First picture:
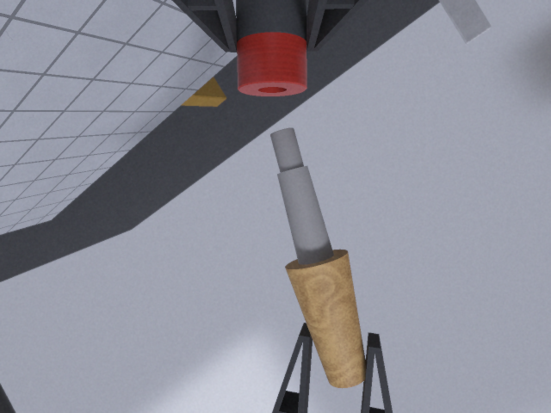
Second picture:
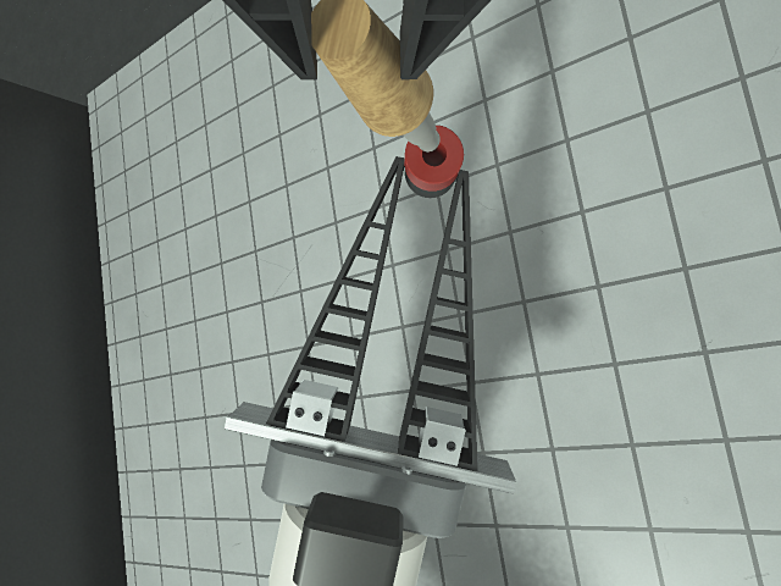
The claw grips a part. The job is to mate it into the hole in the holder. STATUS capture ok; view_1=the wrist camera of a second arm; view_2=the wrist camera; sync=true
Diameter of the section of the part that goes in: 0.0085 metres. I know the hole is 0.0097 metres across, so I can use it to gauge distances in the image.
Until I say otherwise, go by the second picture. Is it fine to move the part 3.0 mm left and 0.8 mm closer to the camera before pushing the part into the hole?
No. That move goes the wrong way. Swing the part's rear end 14° right and 3° farther from the camera, pivoting on its tip. Shift the part 3.0 mm right and 0.8 mm closer to the camera. Then push it straight in.
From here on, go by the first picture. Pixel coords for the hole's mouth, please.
[272, 90]
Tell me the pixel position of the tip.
[281, 131]
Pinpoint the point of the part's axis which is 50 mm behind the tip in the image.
[319, 270]
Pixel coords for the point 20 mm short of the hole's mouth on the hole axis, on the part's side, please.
[273, 149]
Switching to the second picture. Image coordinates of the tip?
[428, 140]
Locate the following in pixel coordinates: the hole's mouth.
[434, 154]
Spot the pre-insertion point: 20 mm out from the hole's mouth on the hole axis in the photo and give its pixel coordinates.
[437, 139]
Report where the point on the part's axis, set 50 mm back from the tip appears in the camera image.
[390, 91]
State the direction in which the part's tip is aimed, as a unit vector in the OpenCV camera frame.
[0.28, 0.00, 0.96]
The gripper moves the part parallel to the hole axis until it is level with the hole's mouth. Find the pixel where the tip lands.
[427, 150]
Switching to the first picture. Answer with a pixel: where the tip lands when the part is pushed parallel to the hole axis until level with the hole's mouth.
[281, 90]
